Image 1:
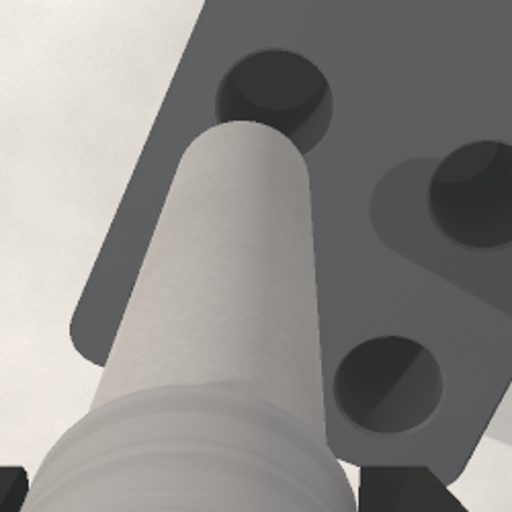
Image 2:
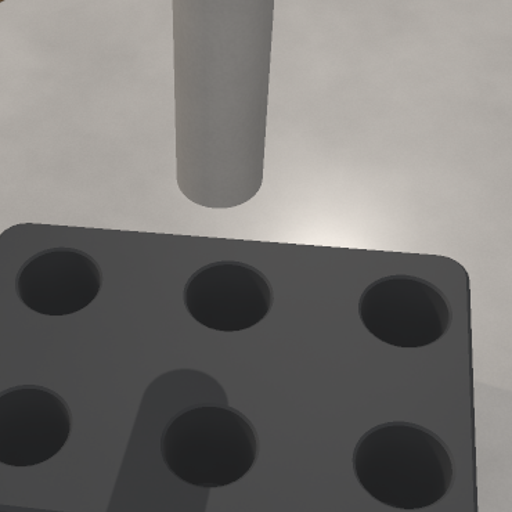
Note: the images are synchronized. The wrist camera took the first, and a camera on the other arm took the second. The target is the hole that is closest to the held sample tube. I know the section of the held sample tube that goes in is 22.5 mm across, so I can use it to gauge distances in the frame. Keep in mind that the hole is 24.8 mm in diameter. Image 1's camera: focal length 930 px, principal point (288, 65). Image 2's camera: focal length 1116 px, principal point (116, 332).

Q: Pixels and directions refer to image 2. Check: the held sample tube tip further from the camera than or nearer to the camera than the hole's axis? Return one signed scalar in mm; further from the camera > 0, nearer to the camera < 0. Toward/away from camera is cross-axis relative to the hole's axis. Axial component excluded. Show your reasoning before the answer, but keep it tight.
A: Image 2: leading end at (219, 179), hole at (228, 295)
Image 1: leading end at (242, 183), hole at (276, 107)
Let g be the gap along the axis, d the offset away from image 2's camera, and s the offset to the right in image 2
s ≈ -3.3 mm
In image 2 it looks 30.4 mm out along the axis: 0.62 g + 0.79 d + 0.01 s = 30.4
In image 1 it looks -5.0 mm across the axis (right is positive): -0.96 d + 0.28 s = -5.0
Solving: g = 43.7 mm, d = 4.2 mm
So: +4.2
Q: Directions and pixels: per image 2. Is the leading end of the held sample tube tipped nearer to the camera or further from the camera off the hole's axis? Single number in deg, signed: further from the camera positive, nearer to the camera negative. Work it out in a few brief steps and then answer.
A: If it were straight, the held sample tube would be seen about 44° from end-on
It's seen about 44° from end-on
Its rear end leans 44 - 44 = 0°
So: 0
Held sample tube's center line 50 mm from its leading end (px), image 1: (222, 326)
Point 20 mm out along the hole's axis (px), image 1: (274, 133)
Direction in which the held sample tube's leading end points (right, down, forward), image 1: [0.00, -0.21, 0.98]
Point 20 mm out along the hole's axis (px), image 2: (229, 251)
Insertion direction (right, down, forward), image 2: [0.06, 0.59, 0.81]
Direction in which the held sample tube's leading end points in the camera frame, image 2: [0.06, 0.59, 0.81]
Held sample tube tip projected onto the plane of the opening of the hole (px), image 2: (217, 283)
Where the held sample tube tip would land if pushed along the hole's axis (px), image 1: (252, 115)
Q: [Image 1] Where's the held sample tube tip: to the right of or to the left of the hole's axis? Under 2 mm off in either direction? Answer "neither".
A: Left
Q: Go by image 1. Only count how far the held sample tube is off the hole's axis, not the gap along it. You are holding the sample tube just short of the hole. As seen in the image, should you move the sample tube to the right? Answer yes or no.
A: Yes
